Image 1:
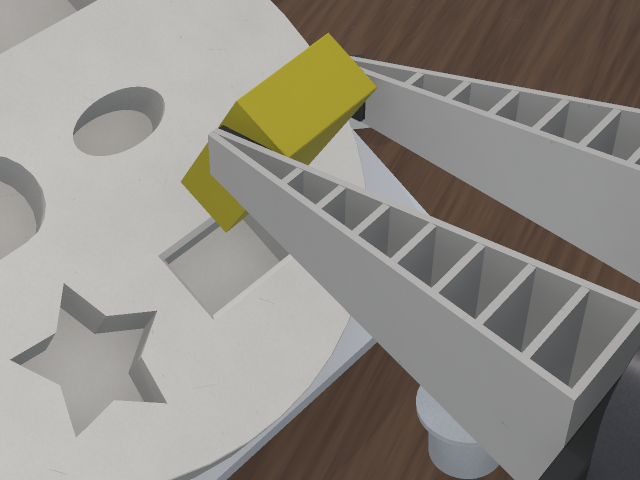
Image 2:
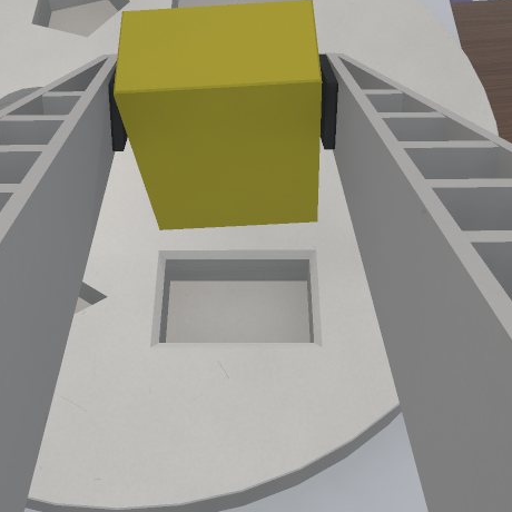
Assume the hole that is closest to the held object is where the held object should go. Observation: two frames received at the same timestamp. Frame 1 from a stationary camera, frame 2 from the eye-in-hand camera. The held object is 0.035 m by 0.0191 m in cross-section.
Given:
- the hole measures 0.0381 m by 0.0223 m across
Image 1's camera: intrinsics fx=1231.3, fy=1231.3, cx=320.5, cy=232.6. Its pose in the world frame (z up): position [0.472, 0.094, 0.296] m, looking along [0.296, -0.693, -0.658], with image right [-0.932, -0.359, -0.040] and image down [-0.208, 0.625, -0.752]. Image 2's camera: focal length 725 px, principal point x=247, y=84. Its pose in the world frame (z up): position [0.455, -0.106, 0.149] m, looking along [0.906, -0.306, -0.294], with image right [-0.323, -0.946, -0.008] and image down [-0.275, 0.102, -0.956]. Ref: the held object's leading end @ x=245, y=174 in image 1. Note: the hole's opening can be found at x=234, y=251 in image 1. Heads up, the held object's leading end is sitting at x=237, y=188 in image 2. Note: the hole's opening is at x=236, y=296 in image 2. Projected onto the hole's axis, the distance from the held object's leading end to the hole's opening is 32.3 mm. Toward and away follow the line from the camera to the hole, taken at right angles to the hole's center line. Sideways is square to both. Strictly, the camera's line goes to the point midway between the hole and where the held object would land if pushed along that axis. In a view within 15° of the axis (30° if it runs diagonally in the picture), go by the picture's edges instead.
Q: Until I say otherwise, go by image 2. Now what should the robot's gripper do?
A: Tilt the held object's back end 2.9° right, pivoting on its leading end. Shift the held object 1.5 mm left and 11.7 mm to the near side. Then guide it straight in.

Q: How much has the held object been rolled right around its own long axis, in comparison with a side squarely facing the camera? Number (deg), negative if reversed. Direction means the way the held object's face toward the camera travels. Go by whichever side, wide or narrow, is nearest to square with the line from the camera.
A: -6.0
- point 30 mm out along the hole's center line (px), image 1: x=267, y=209
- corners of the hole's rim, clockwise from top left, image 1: x=166, y=257, x=252, y=193, x=298, y=245, x=214, y=313
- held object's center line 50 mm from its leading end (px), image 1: x=308, y=94
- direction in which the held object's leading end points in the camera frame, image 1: [-0.37, 0.36, 0.86]
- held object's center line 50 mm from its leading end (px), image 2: x=217, y=46
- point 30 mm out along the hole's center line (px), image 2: x=233, y=240
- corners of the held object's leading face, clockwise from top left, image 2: x=163, y=157, x=310, y=149, x=317, y=222, x=160, y=230
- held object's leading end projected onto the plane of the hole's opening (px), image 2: x=240, y=254
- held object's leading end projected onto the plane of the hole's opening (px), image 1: x=211, y=221

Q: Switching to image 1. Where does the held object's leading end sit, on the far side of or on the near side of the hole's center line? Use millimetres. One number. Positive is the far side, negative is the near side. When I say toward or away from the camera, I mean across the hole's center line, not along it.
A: 3.5

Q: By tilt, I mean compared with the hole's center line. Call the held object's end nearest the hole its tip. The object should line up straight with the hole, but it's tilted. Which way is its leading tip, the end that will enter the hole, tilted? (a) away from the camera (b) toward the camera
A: a

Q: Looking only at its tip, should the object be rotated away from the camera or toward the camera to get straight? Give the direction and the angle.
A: Toward the camera, 3.2°

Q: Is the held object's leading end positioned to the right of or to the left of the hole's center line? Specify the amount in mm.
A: left, 11.3 mm

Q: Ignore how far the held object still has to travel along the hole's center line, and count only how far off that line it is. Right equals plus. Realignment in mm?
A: 11.3 mm
